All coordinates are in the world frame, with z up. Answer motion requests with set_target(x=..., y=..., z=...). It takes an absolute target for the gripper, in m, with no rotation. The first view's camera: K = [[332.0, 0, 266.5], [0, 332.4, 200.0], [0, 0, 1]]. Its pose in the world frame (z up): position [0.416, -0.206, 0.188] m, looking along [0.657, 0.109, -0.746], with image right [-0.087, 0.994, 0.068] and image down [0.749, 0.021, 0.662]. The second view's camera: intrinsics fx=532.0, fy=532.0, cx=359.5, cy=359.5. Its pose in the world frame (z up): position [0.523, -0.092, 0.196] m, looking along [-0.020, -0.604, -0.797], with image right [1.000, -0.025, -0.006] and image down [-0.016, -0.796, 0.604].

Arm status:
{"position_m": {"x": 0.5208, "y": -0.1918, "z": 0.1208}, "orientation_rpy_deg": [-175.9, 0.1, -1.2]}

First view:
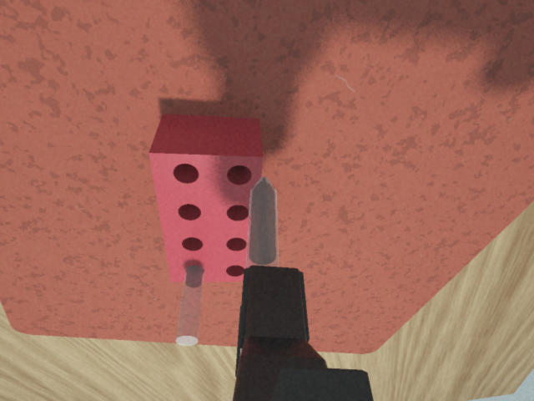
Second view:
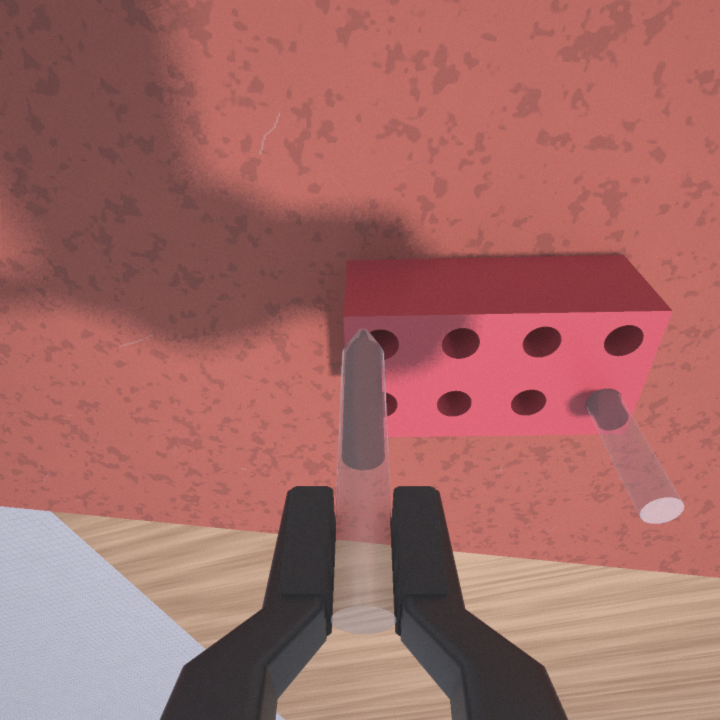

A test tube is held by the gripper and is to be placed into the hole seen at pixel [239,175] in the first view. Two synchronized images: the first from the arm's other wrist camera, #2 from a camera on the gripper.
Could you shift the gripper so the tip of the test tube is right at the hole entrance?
set_target(x=0.5266, y=-0.2042, z=0.1110)
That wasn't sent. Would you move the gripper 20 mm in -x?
set_target(x=0.5008, y=-0.1918, z=0.1208)
